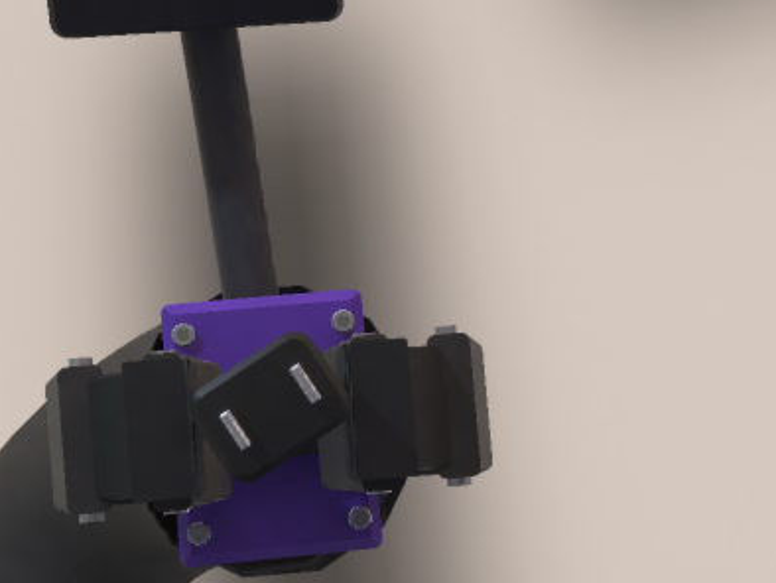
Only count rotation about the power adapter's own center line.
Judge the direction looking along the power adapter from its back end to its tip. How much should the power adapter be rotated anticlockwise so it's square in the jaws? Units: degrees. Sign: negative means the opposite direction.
29
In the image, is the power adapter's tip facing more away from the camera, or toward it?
Toward
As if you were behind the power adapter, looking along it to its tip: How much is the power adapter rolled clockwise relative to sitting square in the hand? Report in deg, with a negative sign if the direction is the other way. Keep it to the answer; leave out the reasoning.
29
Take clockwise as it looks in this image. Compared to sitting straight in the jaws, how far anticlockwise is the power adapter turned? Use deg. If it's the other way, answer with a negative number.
29
